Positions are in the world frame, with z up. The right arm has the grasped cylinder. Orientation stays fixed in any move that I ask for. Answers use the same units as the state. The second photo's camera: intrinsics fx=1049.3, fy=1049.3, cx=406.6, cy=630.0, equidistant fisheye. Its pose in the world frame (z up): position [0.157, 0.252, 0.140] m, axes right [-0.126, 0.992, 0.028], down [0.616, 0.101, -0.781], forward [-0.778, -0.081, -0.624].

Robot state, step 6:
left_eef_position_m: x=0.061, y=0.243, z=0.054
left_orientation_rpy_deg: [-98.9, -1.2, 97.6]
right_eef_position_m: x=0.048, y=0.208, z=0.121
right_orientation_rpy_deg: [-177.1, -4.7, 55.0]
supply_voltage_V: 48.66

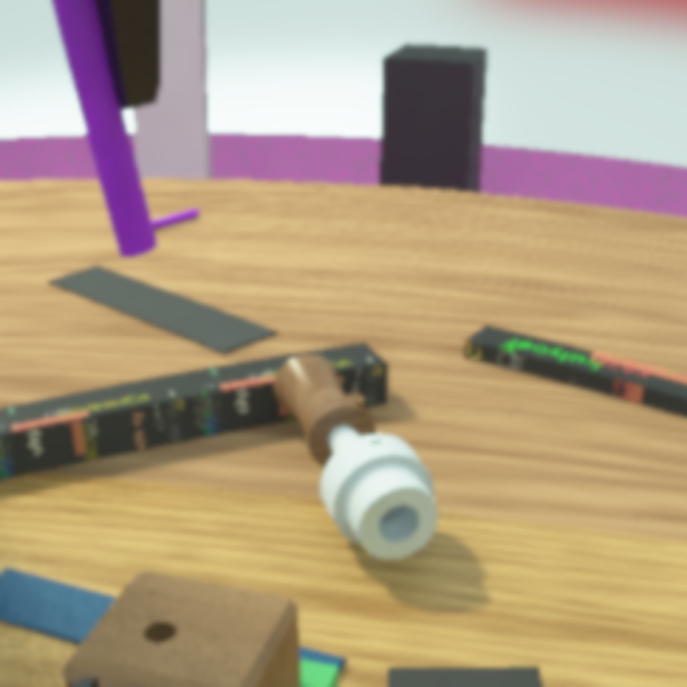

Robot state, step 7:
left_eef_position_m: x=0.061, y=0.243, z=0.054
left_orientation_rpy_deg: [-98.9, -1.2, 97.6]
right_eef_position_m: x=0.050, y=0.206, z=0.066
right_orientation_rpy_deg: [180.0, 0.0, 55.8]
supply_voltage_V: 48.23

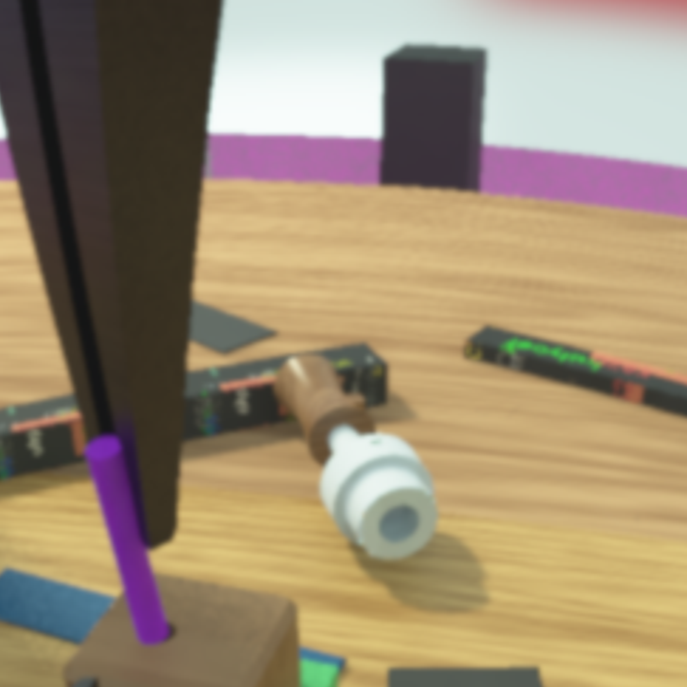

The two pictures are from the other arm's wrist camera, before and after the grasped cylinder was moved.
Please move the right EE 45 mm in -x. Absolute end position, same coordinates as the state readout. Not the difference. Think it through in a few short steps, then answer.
Now at x=0.050, y=0.206, z=0.066
Move by x=-0.045, y=0.000, z=0.000
x: 0.050 - 0.045 = 0.005
y: 0.206 + 0.000 = 0.206
z: 0.066 + 0.000 = 0.066
So: x=0.005, y=0.206, z=0.066
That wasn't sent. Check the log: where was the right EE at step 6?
x=0.048, y=0.208, z=0.121
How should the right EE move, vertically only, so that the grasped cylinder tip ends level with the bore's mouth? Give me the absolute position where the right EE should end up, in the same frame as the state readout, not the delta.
x=0.050, y=0.206, z=0.066
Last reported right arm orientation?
[180.0, 0.0, 55.8]
